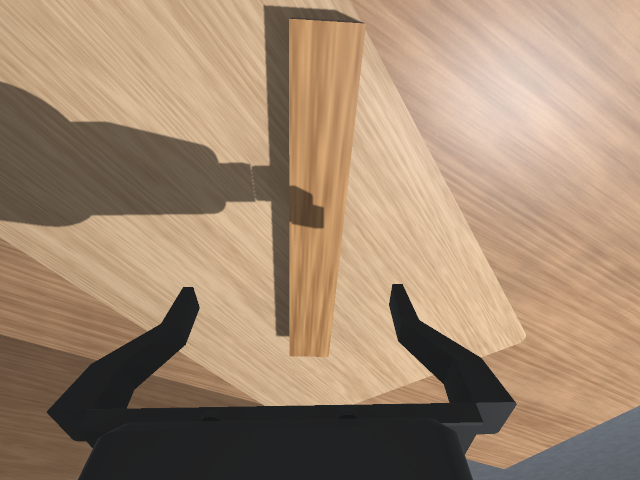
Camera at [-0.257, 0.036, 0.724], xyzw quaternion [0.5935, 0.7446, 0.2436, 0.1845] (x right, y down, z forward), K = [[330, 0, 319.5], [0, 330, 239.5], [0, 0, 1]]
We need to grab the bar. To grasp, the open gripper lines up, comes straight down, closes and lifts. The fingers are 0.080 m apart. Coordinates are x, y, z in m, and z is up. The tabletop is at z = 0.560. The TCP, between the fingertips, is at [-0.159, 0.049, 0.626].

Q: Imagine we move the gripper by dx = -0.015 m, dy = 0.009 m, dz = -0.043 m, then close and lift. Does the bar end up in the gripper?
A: No
